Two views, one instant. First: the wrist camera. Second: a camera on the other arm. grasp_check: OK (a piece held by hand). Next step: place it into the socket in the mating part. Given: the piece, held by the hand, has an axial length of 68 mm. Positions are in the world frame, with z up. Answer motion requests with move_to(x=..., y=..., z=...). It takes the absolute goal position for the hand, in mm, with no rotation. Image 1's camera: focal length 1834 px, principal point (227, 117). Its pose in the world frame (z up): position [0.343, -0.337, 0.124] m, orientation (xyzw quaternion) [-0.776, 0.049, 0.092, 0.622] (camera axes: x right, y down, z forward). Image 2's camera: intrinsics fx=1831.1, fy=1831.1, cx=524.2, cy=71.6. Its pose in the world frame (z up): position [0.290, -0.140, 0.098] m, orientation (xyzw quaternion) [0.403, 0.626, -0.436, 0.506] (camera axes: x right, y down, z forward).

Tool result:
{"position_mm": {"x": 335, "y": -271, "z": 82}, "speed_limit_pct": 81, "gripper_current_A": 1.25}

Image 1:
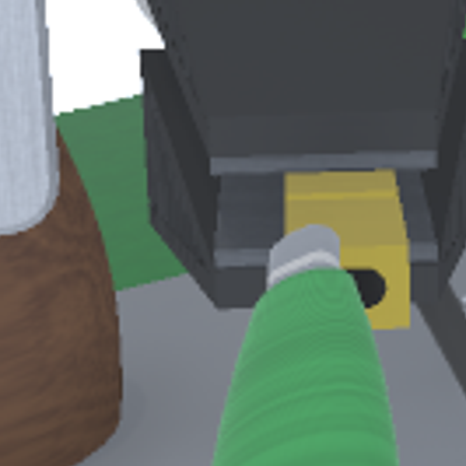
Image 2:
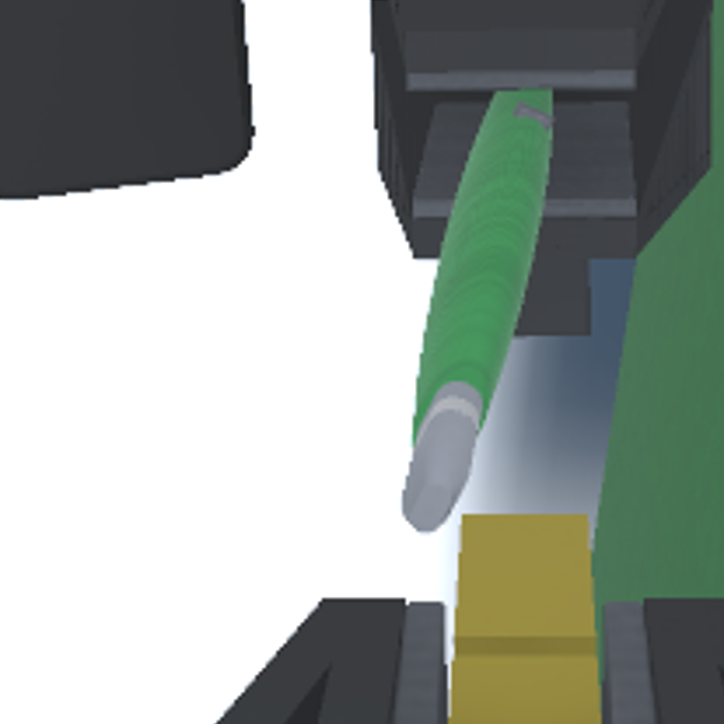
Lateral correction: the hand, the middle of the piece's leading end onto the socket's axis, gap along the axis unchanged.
move_to(x=337, y=-271, z=77)

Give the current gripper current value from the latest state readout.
1.25 A

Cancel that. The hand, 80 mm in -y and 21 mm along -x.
move_to(x=314, y=-351, z=82)
